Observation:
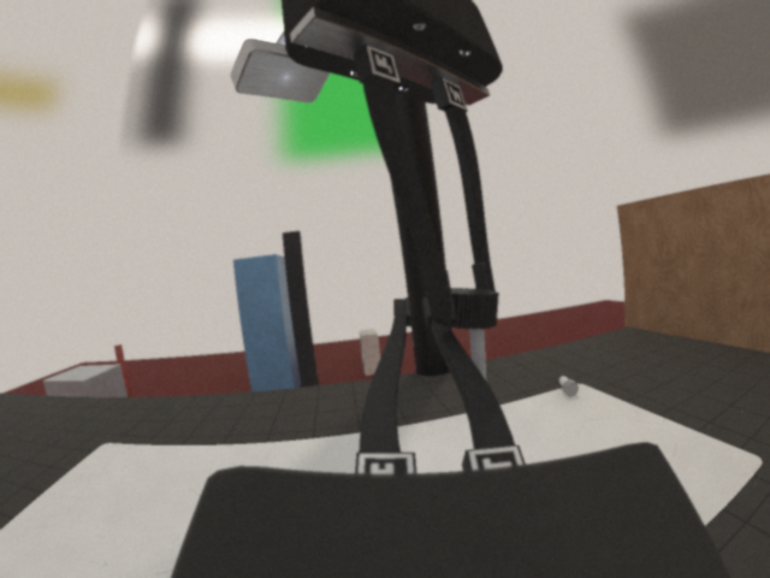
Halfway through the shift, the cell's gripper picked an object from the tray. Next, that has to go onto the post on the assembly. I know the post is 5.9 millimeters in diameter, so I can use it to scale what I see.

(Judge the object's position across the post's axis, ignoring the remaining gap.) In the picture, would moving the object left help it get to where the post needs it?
No
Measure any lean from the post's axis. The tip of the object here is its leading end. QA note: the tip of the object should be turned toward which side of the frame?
Right
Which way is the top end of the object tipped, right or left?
It's tipped right.
